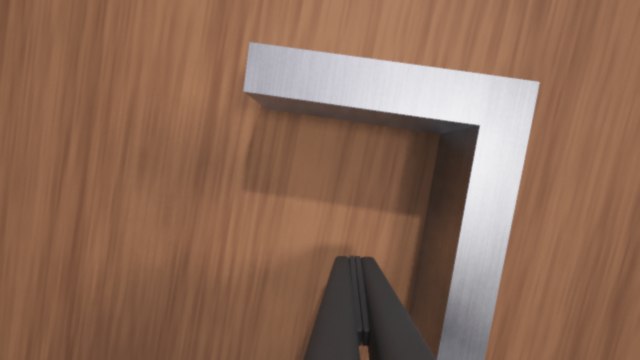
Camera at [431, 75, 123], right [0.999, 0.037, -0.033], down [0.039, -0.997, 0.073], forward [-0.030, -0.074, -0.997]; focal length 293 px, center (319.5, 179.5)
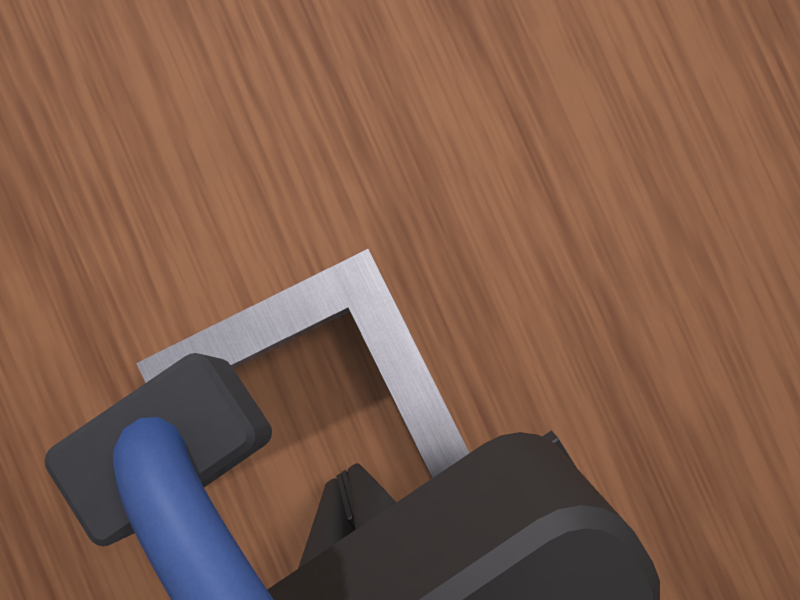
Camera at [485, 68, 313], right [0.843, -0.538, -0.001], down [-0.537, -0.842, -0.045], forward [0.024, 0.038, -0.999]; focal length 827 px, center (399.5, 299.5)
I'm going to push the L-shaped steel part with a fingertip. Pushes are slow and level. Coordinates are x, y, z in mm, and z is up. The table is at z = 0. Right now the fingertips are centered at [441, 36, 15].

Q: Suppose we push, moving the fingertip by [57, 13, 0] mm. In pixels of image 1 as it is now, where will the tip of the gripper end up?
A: [512, 234]

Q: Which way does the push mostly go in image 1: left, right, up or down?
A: right

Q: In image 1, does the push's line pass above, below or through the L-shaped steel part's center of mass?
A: Below it

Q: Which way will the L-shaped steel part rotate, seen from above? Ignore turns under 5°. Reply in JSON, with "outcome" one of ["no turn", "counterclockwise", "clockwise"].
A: {"outcome": "counterclockwise"}

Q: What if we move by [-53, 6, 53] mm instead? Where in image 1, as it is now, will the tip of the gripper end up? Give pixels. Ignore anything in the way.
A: [114, 313]

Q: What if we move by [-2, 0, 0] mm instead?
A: [348, 261]

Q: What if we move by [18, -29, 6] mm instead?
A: [402, 347]
